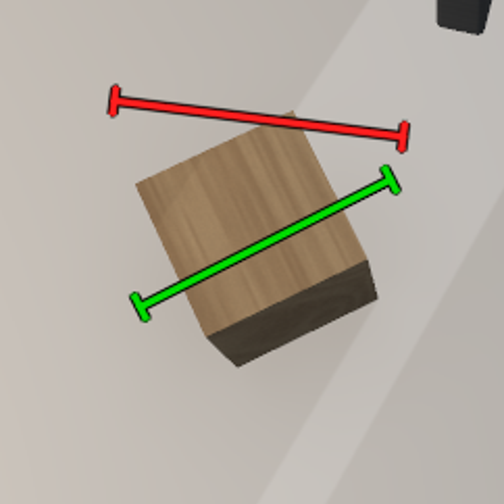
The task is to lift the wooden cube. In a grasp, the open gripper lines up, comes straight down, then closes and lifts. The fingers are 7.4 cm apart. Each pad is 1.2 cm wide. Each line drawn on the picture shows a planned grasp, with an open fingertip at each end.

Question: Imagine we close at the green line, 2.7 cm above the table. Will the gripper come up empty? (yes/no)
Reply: no
